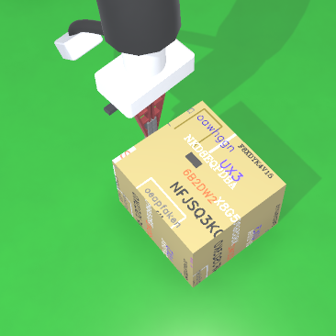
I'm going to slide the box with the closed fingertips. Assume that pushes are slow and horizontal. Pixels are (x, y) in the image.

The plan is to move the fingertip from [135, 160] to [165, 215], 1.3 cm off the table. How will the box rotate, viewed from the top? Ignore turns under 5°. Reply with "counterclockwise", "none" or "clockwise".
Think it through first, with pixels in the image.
In the image, it goes mostly down.
The center of mass is at [197, 192]. Projected to the push's height, it's at [197, 206].
The push's line passes left of the center of mass.
Pushing down, left of the center of mass, turns it counterclockwise.
Answer: counterclockwise
